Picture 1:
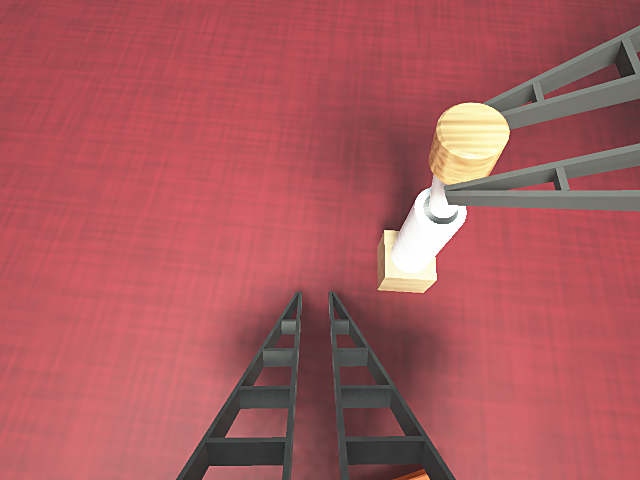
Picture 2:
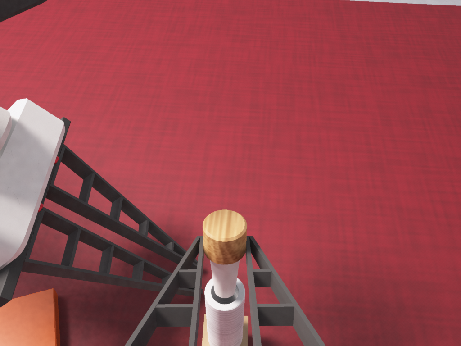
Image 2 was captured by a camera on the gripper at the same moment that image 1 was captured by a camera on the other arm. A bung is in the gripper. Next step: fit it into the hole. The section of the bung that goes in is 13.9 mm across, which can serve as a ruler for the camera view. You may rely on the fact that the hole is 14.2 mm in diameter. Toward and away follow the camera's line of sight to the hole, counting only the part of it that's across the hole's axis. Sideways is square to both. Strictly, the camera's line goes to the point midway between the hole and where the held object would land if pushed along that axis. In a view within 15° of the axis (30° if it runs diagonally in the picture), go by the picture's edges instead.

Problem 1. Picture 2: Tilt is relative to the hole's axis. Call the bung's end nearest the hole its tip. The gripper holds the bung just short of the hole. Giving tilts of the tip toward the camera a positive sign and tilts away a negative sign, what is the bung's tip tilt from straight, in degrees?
+7°
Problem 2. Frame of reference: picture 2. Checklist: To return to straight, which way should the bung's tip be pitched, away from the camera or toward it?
The tip should be pitched 7° away from the camera.
